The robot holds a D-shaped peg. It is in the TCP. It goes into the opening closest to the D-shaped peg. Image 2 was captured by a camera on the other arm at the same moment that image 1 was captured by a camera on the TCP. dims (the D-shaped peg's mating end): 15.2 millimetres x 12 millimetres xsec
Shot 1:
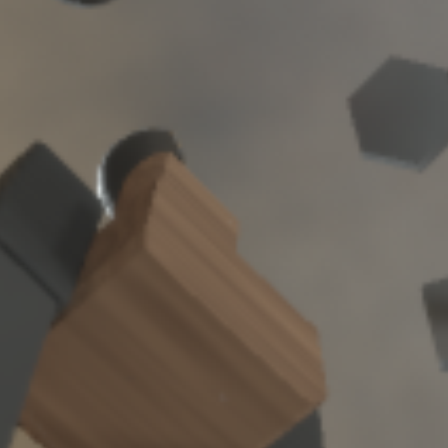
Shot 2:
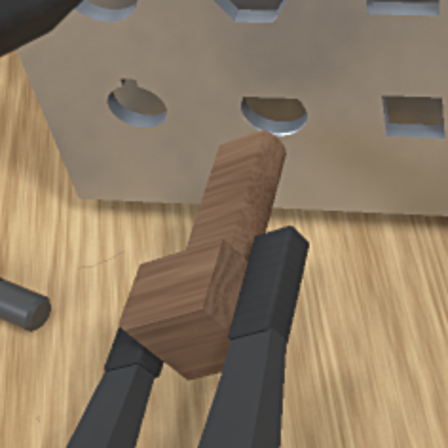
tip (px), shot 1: (179, 207)
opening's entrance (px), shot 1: (155, 184)
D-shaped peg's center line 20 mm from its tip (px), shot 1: (168, 268)
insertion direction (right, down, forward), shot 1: [0.02, -0.12, 0.99]
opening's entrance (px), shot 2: (273, 112)
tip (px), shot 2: (252, 149)
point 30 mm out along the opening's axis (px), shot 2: (244, 214)
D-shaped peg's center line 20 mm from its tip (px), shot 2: (231, 222)
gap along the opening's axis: 15.5 mm
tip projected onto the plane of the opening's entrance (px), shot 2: (267, 98)
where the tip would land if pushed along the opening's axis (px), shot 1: (185, 171)
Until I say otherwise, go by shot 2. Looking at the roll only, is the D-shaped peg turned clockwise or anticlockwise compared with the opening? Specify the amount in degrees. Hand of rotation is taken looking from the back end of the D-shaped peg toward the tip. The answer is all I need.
anticlockwise, 28 deg
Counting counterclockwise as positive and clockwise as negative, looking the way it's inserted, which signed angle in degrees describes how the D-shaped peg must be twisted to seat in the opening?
-28°
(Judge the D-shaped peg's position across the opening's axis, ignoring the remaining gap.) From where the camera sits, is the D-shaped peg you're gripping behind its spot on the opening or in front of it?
In front
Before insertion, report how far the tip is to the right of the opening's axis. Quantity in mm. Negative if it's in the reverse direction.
-2.2
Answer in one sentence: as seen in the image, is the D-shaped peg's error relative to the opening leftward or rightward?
Its error is leftward.
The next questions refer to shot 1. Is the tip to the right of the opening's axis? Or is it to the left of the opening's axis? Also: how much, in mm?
right, 3.8 mm
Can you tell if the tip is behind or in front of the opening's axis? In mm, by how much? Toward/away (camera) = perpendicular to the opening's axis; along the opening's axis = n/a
in front, 2.8 mm
